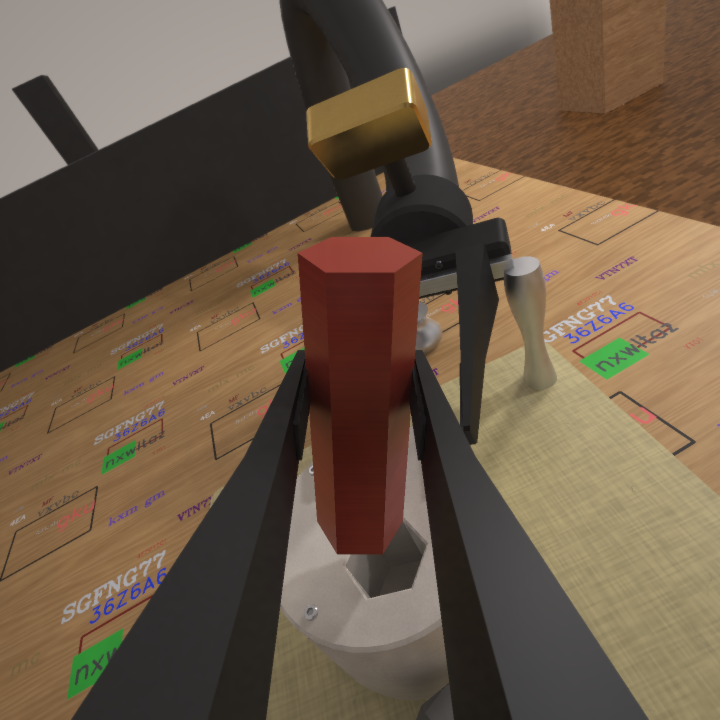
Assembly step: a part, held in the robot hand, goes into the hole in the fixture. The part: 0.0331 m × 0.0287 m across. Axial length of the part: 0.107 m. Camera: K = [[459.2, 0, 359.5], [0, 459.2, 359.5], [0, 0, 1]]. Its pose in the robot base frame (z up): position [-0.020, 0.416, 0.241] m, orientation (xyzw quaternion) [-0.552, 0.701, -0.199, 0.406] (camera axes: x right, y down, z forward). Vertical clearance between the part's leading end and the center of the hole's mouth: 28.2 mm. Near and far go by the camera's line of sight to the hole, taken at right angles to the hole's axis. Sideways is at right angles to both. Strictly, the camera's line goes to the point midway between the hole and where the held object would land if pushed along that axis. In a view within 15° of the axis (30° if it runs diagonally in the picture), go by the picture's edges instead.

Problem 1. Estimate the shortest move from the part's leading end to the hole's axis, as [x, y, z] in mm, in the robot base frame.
[0.5, -0.6, 0.0]

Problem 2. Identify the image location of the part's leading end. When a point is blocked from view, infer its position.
(359, 521)

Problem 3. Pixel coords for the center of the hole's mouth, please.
(384, 554)

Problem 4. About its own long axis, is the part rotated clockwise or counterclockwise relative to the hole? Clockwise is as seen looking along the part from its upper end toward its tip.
Clockwise

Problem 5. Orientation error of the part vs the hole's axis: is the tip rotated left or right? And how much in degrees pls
Left, 21°

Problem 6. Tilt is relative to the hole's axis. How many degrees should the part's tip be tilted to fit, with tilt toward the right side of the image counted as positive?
21°

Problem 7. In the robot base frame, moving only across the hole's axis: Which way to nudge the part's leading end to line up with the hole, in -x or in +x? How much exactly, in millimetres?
0 mm

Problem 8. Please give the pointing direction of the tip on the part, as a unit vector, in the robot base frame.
[-0.11, 0.35, -0.93]

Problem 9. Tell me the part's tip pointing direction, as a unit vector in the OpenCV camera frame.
[0.00, 0.85, 0.52]

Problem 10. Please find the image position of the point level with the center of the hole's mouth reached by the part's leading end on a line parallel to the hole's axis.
(383, 556)
